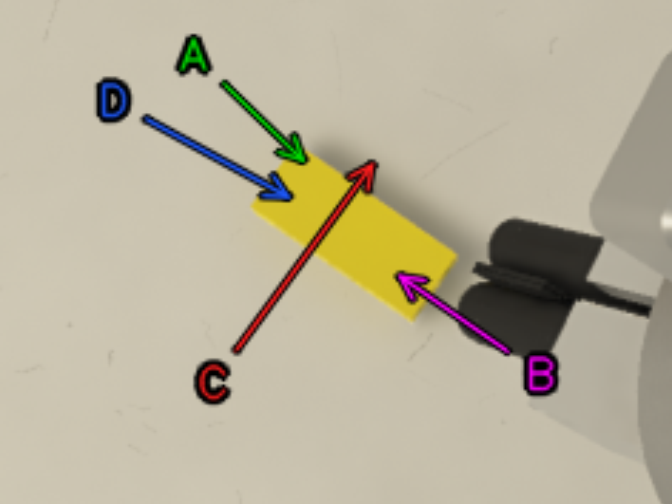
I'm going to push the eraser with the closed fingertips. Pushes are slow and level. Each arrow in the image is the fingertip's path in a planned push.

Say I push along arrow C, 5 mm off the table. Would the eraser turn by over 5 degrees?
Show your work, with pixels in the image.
The push goes from (236, 350) to (371, 165).
In the image, it goes mostly up.
The center of mass is at (354, 233).
The push's line passes left of the center of mass.
Pushing up, left of the center of mass, turns it clockwise.
Answer: Yes.
